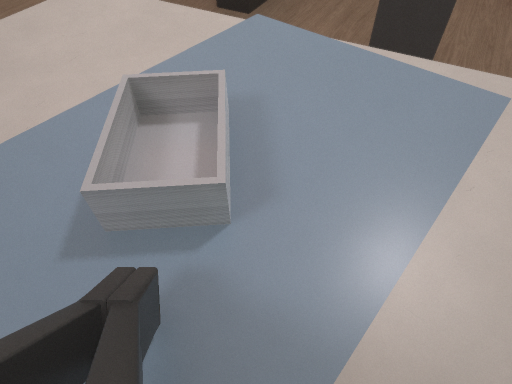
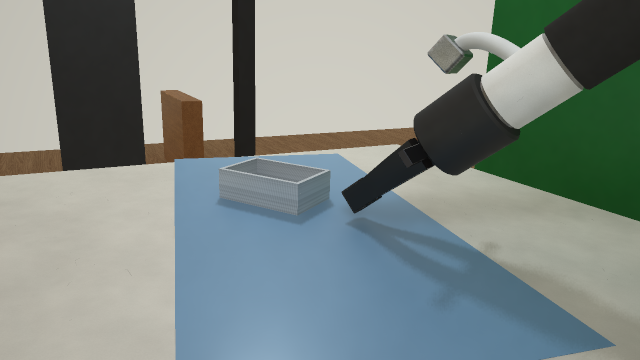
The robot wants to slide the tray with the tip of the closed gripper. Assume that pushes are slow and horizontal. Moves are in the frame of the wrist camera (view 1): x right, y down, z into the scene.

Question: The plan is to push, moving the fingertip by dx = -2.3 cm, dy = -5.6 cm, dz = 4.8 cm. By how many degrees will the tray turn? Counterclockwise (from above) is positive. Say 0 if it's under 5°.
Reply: -18
